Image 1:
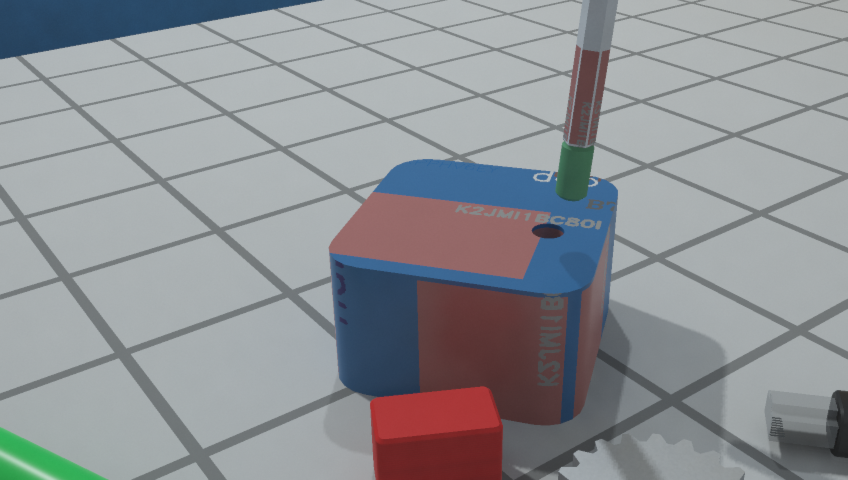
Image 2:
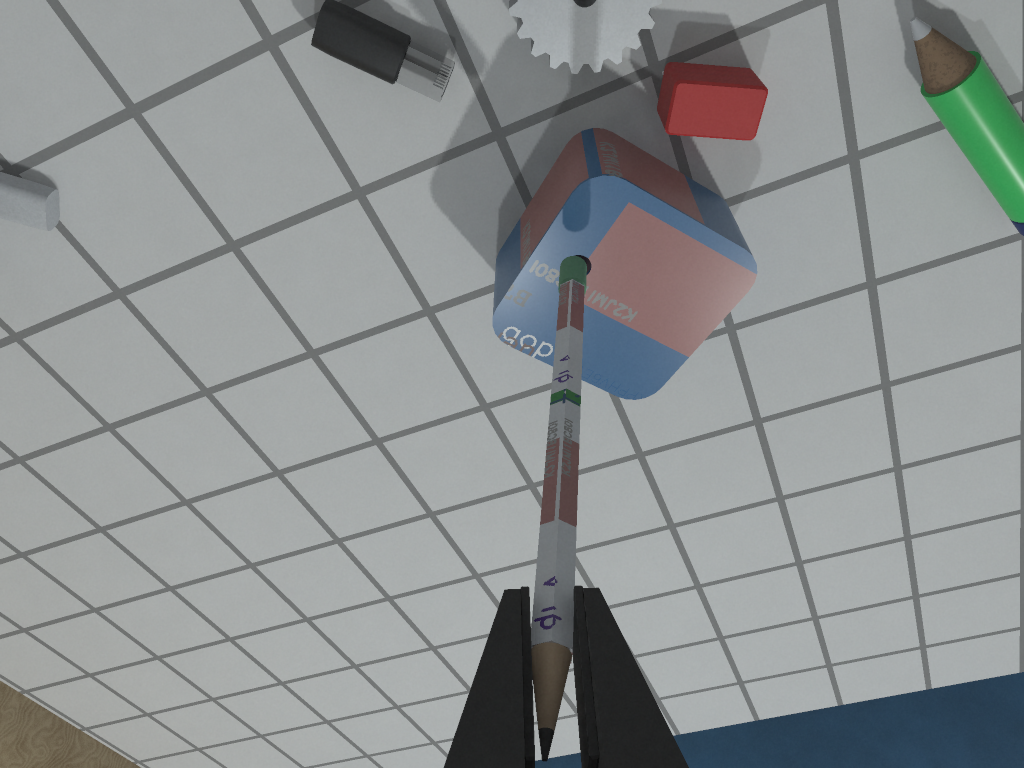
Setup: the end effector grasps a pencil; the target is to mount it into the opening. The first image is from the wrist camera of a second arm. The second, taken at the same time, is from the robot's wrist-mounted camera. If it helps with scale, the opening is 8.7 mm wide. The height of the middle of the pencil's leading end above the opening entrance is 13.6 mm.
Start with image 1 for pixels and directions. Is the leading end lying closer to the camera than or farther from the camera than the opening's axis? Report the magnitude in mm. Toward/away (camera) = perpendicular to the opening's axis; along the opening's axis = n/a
6.6 mm closer

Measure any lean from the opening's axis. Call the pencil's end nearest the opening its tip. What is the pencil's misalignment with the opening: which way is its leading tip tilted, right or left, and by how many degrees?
Left, 5 degrees

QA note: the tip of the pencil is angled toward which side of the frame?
Left
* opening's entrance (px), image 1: x=548, y=230
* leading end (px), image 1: x=570, y=196
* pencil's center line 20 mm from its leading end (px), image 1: x=581, y=121
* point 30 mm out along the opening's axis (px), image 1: x=553, y=124
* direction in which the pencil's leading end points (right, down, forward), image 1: [-0.06, 0.88, 0.47]
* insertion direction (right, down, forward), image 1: [0.02, 0.88, 0.47]
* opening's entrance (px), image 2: x=578, y=266
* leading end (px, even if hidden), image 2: x=573, y=266
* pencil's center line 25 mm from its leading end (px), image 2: x=570, y=310
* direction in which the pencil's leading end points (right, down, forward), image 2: [0.09, -0.61, 0.78]
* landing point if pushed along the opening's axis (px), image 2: x=571, y=244
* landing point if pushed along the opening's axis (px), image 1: x=567, y=243
